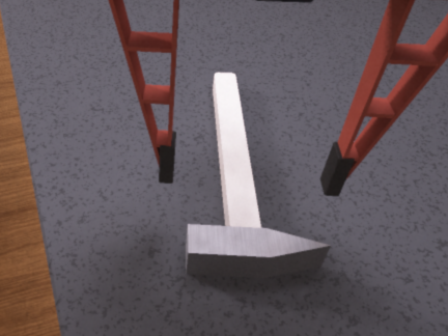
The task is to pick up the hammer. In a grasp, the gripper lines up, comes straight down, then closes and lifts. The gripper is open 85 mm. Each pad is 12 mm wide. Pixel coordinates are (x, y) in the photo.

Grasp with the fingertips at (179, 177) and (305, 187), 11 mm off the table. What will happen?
It's held firmly, and lifts cleanly.
